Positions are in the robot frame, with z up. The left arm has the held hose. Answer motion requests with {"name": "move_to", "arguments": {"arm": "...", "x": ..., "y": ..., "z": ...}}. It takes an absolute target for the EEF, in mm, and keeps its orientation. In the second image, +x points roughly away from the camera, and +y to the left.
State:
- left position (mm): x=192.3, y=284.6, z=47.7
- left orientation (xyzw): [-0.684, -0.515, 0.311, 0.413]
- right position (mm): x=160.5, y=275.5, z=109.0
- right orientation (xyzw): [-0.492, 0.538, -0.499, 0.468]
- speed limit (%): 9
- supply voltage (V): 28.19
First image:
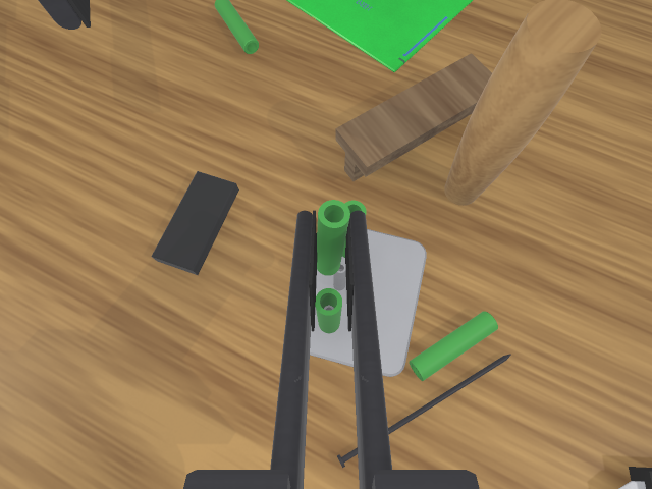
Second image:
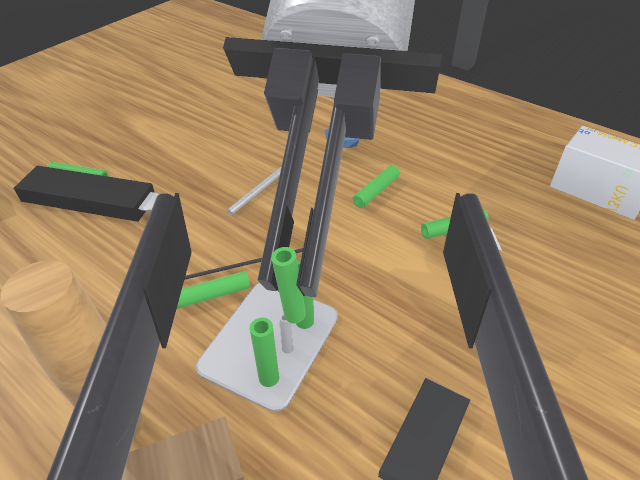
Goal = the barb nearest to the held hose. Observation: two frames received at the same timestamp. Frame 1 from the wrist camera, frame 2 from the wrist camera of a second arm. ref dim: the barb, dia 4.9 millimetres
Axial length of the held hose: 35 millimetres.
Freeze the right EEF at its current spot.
{"name": "move_to", "arguments": {"arm": "right", "x": 160.5, "y": 275.5, "z": 109.0}}

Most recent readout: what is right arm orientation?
[-0.492, 0.538, -0.499, 0.468]
